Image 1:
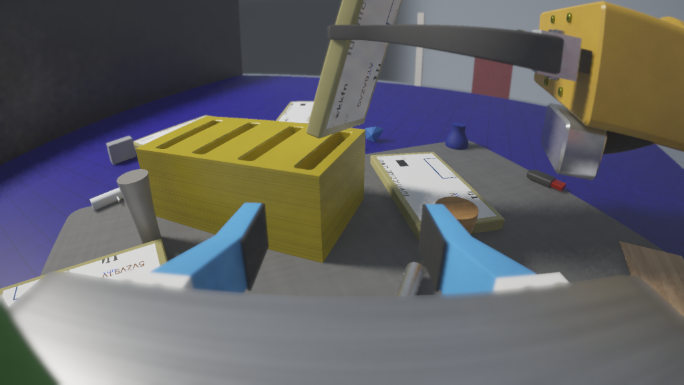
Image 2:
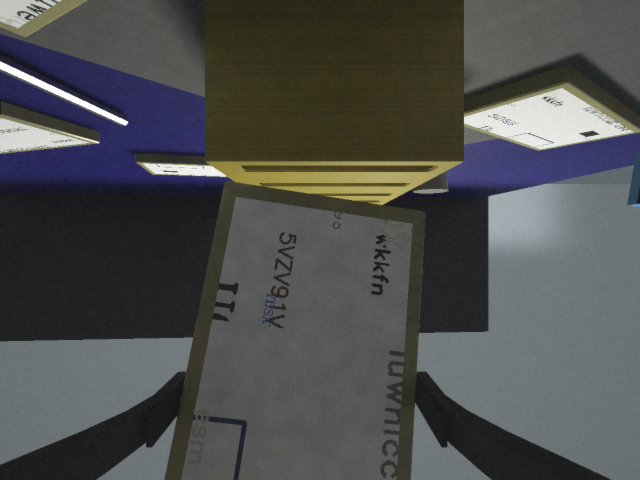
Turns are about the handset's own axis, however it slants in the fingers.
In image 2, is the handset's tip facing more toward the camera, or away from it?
Away
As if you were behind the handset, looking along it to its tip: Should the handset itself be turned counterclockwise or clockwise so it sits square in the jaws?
Counterclockwise
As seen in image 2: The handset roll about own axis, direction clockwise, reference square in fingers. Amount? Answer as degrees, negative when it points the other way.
6
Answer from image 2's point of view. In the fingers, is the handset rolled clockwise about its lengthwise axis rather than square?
Yes
